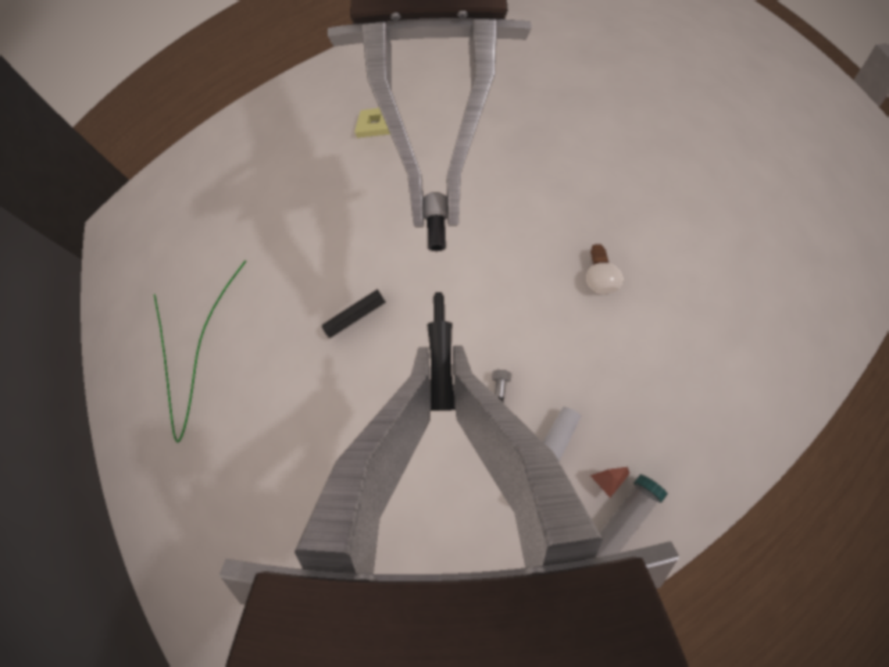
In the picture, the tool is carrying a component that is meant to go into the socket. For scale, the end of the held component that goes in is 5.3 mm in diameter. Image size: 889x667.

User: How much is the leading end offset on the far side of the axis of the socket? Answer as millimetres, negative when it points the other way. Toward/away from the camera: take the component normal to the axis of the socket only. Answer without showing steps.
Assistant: 0.4
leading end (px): (438, 292)
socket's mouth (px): (436, 247)
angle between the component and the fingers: 53 degrees
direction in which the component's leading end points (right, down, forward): [-0.04, -0.97, 0.24]
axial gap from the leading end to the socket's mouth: 22.8 mm
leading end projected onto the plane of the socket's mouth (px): (436, 248)
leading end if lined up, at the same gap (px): (438, 292)
